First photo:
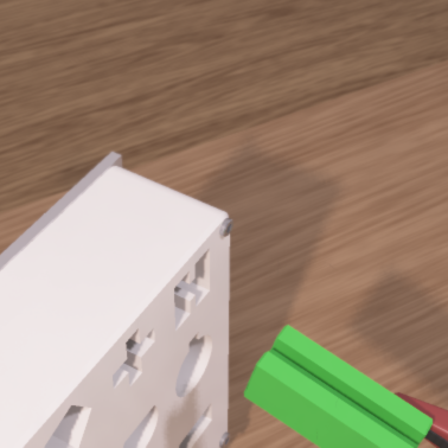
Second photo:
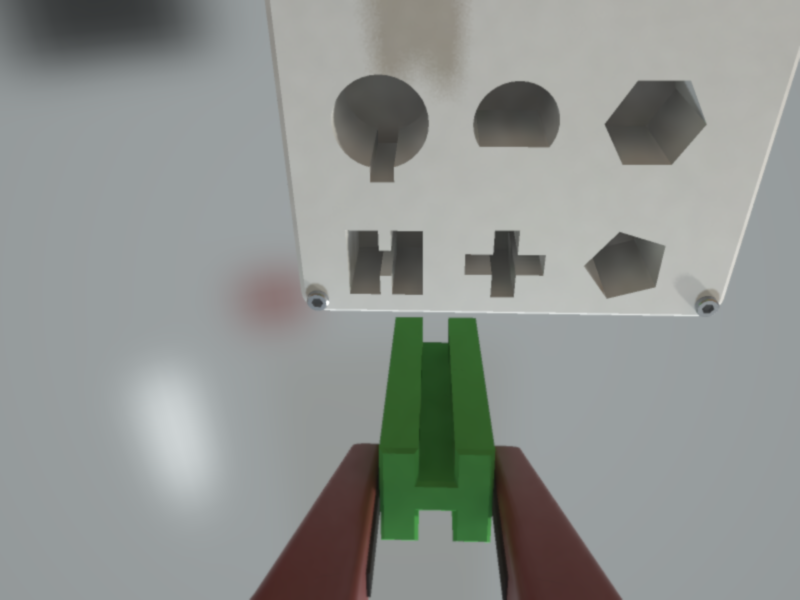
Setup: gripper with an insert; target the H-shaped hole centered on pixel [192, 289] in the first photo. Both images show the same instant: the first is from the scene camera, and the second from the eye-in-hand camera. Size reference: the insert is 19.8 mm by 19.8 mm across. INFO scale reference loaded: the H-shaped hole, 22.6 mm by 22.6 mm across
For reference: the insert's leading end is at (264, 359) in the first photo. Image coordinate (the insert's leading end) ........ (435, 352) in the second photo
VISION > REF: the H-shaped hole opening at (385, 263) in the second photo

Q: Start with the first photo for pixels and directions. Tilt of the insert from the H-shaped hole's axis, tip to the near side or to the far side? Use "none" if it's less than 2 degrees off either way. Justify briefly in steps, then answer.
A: If it were straight, the insert would be seen about 73° from end-on
It's seen about 84° from end-on
Its tail end leans 84 - 73 = 11° to the far side, so its tip points to the near side
Answer: Near side
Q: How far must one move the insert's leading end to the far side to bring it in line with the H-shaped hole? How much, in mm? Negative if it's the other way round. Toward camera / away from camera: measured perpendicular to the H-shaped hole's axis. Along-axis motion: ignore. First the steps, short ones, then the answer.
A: The first photo: tip at (264, 359), H-shaped hole at (192, 289)
The second photo: tip at (435, 352), H-shaped hole at (385, 263)
Let g be the gap along the axis, d the offset away from the first photo's camera, and s the offset downward in the first photo
s ≈ 11.2 mm
In the first photo it looks 31.4 mm out along the axis: 0.93 g + 0.37 d - 0.01 s = 31.4
In the second photo it looks 20.6 mm out along the axis: 0.54 g - 0.61 d - 0.58 s = 20.6
Solving: g = 38.1 mm, d = -10.7 mm
Answer: 10.7
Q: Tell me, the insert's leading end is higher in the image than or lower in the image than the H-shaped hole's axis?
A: Lower
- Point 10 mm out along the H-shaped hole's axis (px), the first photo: (216, 300)
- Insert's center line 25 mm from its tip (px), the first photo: (327, 401)
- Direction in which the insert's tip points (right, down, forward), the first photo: [-0.84, -0.52, 0.17]
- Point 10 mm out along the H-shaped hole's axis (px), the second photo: (382, 282)
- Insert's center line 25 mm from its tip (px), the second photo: (435, 403)
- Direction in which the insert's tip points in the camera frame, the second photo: [0.04, -0.37, 0.93]
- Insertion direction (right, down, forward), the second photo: [0.05, -0.58, 0.82]
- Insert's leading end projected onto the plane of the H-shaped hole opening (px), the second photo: (436, 269)
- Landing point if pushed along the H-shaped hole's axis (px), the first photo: (168, 314)
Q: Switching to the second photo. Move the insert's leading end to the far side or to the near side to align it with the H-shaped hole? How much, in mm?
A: 1.0 mm to the near side
